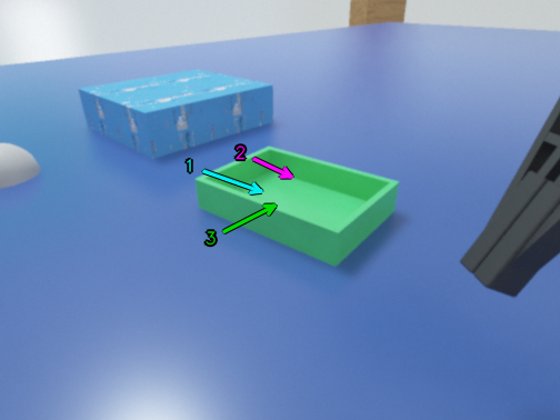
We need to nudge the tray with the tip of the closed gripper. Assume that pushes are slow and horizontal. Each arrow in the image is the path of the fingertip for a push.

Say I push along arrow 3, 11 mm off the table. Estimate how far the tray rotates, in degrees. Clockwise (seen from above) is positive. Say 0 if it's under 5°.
0

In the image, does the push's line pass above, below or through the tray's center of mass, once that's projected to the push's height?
Through it

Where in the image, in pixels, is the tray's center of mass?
(295, 200)

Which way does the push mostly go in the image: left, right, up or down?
right

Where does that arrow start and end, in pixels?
From (224, 231) to (274, 205)
